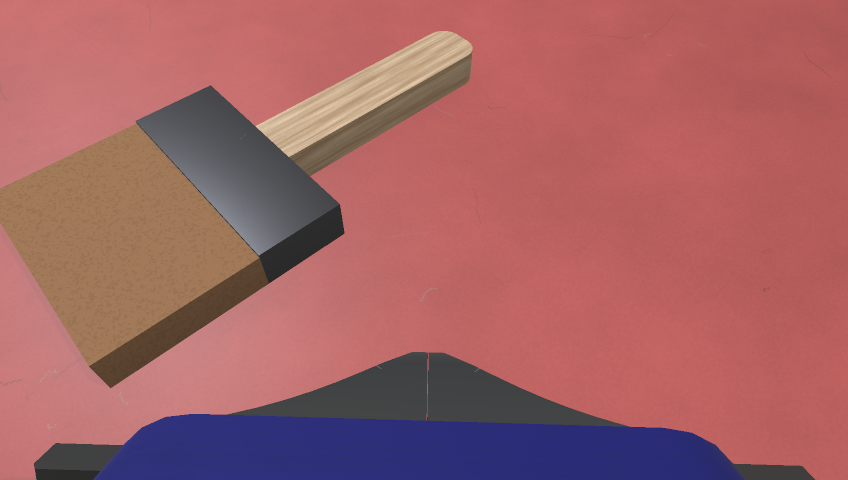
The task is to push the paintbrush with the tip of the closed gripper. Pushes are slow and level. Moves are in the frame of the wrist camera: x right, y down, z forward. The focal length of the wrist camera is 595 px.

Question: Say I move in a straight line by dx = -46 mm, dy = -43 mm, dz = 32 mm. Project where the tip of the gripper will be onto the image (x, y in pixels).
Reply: [266, 189]

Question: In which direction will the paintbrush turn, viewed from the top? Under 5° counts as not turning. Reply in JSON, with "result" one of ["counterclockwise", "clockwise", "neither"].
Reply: {"result": "neither"}

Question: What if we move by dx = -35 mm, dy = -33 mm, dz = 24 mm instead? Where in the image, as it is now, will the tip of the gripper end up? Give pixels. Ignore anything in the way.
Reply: [299, 223]

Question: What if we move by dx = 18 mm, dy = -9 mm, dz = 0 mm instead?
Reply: [506, 322]

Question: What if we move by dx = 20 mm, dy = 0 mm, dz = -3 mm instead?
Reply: [517, 364]

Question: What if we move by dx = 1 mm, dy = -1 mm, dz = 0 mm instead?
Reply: [433, 356]
